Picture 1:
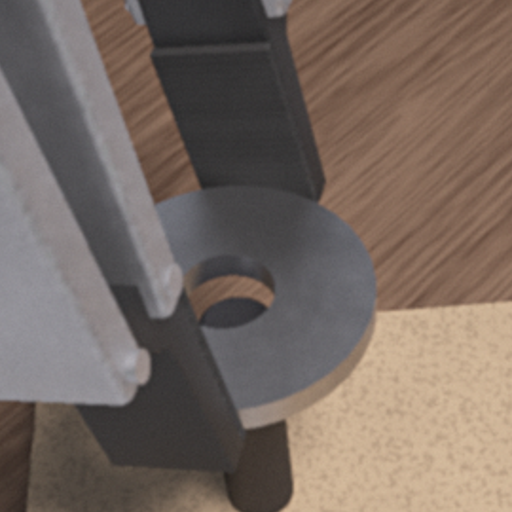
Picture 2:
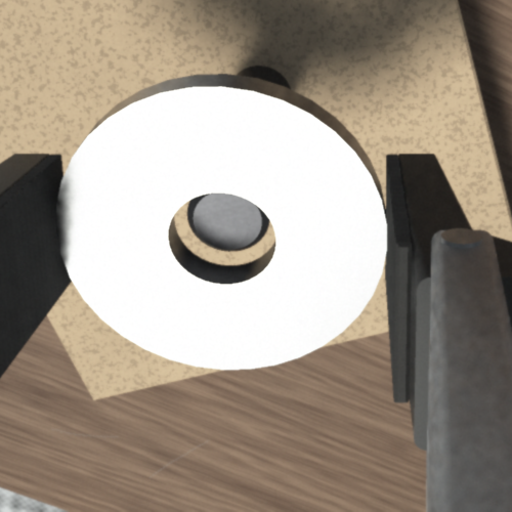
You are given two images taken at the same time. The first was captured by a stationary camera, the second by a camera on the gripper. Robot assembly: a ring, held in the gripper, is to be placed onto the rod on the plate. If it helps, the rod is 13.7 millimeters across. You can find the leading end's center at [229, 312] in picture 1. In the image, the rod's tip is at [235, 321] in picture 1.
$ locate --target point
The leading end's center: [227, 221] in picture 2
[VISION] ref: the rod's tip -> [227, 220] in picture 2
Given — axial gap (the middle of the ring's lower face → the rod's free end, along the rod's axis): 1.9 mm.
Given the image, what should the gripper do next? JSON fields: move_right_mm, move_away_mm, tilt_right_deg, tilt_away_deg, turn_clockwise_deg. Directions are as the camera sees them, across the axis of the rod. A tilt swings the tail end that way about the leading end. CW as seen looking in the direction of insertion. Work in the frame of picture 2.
{"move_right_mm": 0.0, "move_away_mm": 1.0, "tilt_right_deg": 0, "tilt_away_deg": 0, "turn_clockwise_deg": 0}
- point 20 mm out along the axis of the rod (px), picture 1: [223, 241]
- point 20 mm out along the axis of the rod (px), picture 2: [208, 293]
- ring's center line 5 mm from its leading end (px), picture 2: [222, 238]
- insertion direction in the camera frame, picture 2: [0.00, -0.44, 0.90]
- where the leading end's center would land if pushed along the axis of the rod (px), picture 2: [228, 215]
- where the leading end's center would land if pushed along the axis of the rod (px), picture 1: [230, 319]
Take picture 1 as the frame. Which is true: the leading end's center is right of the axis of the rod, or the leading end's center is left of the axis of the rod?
left
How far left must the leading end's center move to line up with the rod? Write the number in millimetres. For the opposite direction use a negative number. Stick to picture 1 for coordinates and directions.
-0.8
